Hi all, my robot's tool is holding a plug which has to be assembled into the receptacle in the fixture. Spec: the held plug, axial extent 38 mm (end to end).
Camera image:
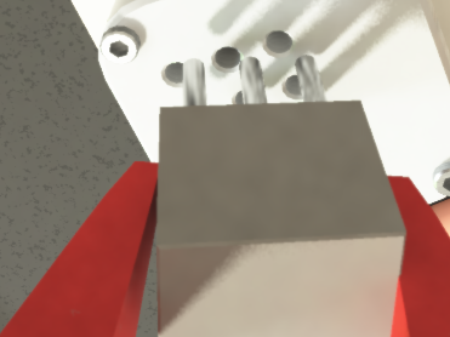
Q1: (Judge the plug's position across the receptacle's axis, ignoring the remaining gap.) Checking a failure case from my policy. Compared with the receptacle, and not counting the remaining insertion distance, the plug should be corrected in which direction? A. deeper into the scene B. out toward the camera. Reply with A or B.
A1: A
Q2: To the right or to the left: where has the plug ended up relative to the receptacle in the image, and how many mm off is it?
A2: To the right, 1.8 mm
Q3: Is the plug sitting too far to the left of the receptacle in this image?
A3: No
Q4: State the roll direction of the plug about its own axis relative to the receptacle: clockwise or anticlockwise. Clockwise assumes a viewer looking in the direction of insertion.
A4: clockwise
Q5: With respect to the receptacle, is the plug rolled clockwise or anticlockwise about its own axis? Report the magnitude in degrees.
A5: 23° clockwise
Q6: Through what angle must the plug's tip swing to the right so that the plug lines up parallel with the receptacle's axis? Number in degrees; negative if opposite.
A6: 8
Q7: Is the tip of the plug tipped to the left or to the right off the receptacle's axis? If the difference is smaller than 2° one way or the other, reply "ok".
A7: left
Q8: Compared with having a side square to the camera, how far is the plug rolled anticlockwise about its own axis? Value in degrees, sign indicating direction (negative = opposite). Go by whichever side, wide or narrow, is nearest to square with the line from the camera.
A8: -8
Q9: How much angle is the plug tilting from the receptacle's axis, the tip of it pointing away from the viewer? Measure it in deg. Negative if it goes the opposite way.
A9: 3
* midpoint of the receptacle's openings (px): x=237, y=80
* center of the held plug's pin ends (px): x=249, y=89
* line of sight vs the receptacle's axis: 37°
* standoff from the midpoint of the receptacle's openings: 3.0 mm
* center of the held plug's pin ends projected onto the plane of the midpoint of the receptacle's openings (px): x=250, y=76
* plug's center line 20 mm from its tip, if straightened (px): x=240, y=191
